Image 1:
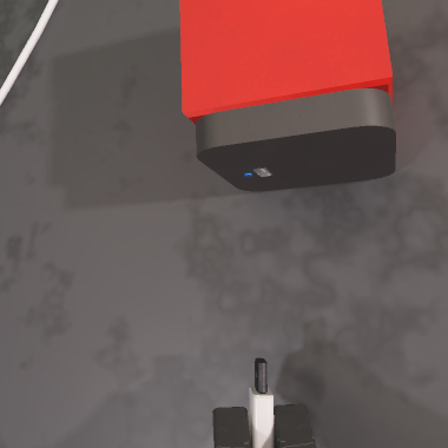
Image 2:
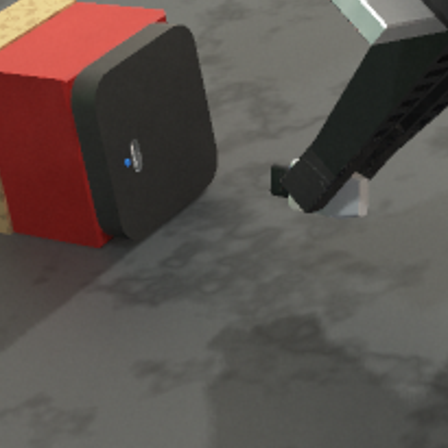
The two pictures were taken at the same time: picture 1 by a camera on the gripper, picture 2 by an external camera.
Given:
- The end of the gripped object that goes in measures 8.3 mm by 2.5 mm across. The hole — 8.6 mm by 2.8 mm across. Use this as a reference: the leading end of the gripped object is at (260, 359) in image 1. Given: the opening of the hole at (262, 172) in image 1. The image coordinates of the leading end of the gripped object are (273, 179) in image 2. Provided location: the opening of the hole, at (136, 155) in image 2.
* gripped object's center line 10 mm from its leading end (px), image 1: (260, 404)
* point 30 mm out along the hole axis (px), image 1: (270, 285)
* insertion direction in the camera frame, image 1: [-0.03, -0.96, 0.28]
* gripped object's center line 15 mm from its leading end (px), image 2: (320, 188)
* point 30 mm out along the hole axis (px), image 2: (225, 169)
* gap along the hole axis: 48 mm
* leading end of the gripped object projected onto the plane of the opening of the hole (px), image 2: (127, 157)
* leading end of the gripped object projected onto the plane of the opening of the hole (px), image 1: (249, 172)

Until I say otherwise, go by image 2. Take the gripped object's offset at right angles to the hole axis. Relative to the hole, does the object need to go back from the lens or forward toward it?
Back from the lens, 4 mm.

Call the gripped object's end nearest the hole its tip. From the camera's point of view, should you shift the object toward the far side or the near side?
The far side

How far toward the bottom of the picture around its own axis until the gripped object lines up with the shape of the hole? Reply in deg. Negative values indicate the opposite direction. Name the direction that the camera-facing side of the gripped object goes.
+18

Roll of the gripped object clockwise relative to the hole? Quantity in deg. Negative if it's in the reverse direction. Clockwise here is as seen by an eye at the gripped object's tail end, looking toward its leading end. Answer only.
+18

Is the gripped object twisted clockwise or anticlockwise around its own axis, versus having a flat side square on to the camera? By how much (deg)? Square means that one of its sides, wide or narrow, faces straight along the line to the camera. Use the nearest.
15° anticlockwise

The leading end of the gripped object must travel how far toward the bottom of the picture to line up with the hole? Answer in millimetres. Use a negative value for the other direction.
-1

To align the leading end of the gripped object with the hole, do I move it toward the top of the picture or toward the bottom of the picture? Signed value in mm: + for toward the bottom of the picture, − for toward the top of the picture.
-1

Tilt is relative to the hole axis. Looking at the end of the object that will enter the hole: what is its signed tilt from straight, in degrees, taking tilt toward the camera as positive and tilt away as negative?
-3°

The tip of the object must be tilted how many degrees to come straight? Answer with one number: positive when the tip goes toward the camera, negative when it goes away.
+3°

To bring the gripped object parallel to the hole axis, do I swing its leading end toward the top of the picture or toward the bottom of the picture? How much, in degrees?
2° down

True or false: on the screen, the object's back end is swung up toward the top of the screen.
False
